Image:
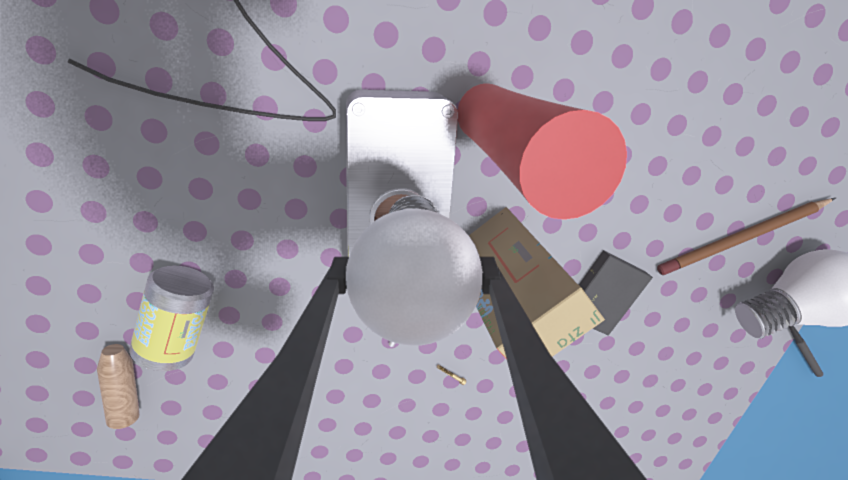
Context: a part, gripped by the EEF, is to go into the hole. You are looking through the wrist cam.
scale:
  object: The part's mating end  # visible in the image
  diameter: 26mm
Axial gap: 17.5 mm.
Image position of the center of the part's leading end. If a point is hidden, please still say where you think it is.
(414, 219)
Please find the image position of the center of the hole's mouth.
(400, 219)
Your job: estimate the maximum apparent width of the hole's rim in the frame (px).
53
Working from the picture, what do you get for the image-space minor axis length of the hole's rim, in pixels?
48
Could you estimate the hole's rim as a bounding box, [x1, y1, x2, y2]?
[374, 194, 426, 243]
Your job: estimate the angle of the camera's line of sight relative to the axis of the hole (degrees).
22.7
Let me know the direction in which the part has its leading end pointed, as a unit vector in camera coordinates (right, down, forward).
[0.00, -0.41, 0.91]
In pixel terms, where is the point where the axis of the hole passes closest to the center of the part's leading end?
(404, 232)
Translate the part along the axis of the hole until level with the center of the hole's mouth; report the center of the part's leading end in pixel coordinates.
(409, 206)
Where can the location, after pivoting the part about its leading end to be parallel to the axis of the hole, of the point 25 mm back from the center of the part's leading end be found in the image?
(422, 240)
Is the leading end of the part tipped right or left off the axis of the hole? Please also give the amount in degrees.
8.0° right
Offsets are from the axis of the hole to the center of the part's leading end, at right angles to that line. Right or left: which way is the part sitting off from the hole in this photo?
right
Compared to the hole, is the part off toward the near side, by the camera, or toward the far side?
Toward the near side, 5.1 mm.
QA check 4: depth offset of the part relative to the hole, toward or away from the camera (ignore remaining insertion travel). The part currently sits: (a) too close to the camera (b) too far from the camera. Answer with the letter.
a
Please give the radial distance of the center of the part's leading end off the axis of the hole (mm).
8.2
